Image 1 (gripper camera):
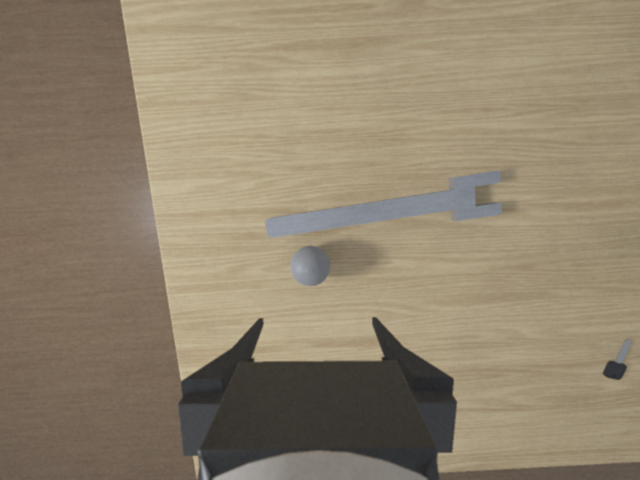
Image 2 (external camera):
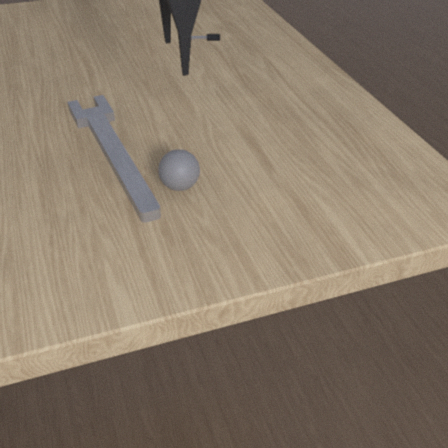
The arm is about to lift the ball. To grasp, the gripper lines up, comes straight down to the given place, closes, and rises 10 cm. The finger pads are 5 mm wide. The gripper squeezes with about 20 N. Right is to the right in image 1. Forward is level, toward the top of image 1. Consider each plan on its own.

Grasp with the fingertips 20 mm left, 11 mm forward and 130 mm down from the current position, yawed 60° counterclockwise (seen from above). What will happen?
A finger hits the wrench on the way in.

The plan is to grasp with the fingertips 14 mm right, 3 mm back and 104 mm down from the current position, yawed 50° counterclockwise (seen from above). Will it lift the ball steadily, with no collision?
No

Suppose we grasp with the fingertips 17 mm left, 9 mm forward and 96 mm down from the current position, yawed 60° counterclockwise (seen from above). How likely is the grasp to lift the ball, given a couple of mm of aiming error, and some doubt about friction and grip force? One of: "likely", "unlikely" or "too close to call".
unlikely

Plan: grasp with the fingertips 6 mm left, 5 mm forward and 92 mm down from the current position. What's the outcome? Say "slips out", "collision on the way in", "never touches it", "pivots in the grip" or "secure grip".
slips out

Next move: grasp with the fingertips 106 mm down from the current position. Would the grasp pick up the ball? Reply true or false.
true

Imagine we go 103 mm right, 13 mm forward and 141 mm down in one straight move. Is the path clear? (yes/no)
no

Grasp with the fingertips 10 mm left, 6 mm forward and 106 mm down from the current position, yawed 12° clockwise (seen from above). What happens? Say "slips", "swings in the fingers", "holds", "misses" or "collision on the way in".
holds

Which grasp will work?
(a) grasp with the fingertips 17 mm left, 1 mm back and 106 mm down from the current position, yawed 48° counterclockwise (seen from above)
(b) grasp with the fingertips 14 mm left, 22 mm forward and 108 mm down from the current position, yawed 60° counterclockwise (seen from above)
(a)
